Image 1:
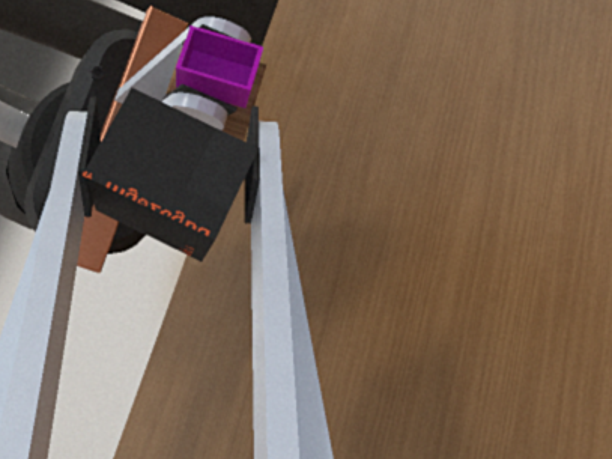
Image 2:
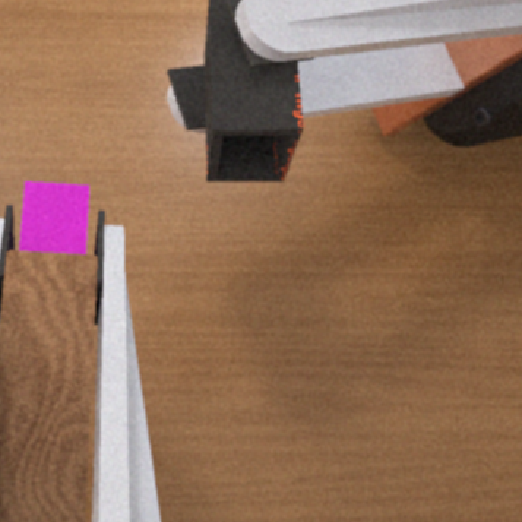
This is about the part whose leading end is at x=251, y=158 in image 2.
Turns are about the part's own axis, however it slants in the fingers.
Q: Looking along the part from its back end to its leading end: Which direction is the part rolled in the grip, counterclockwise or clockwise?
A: clockwise
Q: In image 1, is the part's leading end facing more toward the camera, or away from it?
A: away
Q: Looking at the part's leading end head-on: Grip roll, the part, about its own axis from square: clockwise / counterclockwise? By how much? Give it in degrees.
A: counterclockwise, 23°
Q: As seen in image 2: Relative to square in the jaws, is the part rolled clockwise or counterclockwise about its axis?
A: counterclockwise
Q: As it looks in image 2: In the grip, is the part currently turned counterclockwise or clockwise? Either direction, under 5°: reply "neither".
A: counterclockwise
